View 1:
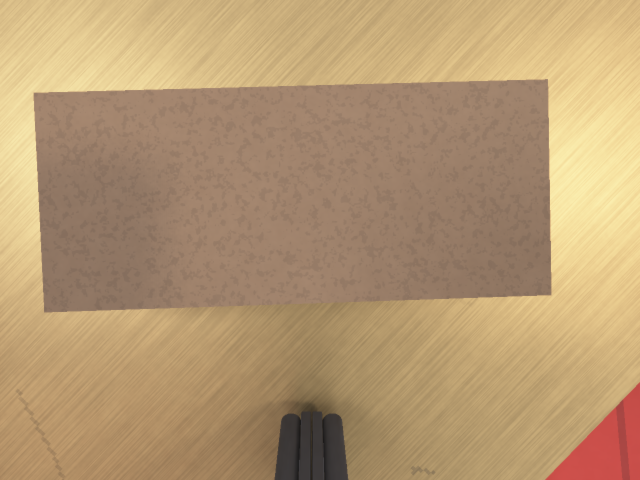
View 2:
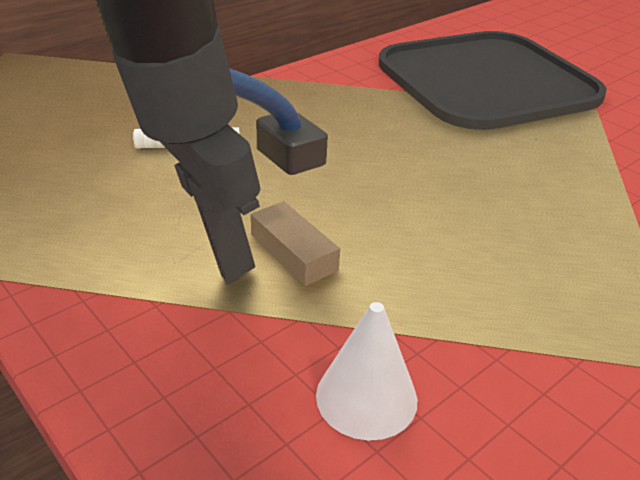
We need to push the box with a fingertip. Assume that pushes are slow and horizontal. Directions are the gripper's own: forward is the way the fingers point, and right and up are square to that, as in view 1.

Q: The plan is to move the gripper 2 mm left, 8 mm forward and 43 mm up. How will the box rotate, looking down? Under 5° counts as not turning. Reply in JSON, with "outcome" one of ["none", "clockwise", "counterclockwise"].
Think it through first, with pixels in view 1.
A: The push goes from (311, 469) to (300, 226).
In view 1, it goes mostly up.
The center of mass is at (298, 200).
The push's line passes through the center of mass.
Pushing up, through the center of mass, slides it with almost no turn.
Answer: {"outcome": "none"}

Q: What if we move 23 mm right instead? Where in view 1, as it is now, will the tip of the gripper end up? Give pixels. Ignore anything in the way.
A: (441, 469)
